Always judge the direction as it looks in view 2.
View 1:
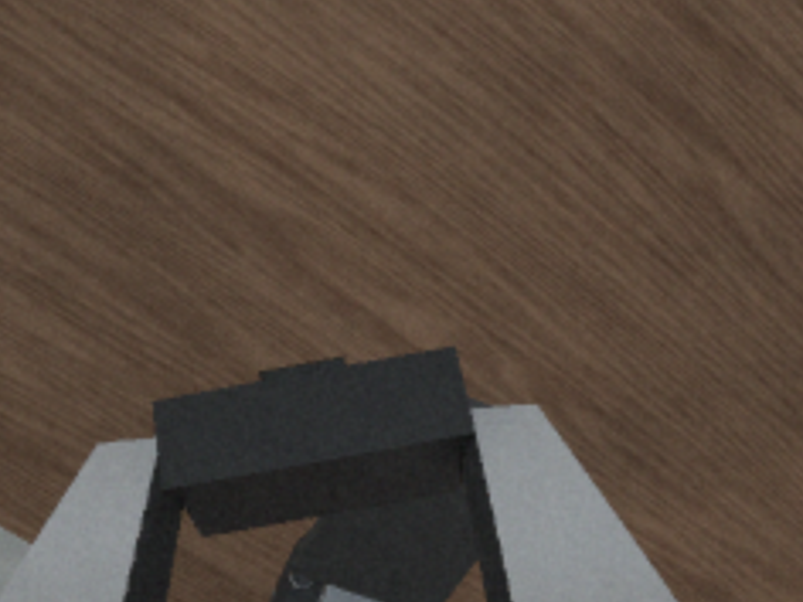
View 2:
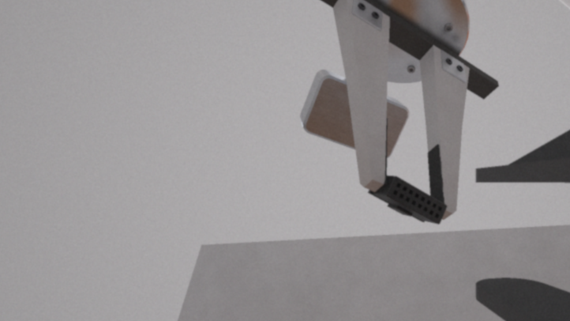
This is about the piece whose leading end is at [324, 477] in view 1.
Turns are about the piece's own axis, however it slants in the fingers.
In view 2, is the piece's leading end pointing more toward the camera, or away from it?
Toward
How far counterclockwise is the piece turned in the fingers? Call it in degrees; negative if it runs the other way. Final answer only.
-6
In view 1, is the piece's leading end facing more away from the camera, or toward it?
Away
